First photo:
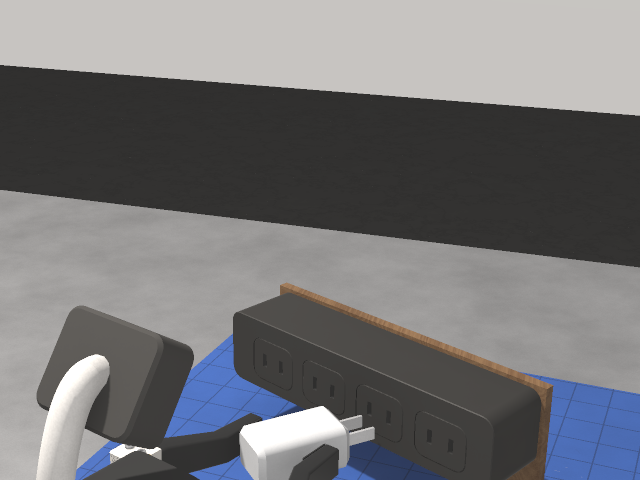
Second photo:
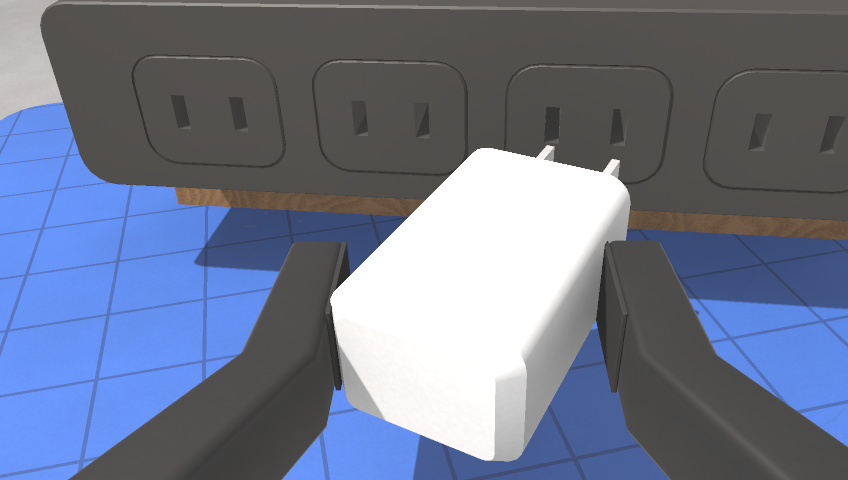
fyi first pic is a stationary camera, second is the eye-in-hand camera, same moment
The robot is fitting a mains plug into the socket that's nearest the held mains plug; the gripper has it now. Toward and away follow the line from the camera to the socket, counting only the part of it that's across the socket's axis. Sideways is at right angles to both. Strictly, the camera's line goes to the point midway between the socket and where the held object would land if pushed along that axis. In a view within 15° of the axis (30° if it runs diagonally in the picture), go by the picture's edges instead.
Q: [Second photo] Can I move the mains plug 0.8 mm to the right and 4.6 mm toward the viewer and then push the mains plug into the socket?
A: Not yet. Tilt the mains plug's rear end 20° to the right, pivoting on its tip. Then make that move, and slide it straight in.
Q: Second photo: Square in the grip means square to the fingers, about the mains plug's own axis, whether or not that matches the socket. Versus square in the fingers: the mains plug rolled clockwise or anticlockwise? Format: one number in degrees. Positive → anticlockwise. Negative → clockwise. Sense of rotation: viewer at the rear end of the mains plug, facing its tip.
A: 0
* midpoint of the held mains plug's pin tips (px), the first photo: [368, 426]
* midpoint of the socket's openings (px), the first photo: [378, 413]
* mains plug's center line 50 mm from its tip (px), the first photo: [276, 451]
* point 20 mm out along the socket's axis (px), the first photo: [352, 427]
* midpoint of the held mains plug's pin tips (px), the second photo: [582, 166]
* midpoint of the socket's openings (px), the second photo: [585, 126]
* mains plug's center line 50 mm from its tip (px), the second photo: [463, 324]
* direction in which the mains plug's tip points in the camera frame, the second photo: [0.48, -0.52, 0.70]
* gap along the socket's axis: 7.5 mm
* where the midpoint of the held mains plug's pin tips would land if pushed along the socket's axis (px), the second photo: [581, 148]
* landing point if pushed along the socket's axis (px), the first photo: [378, 421]
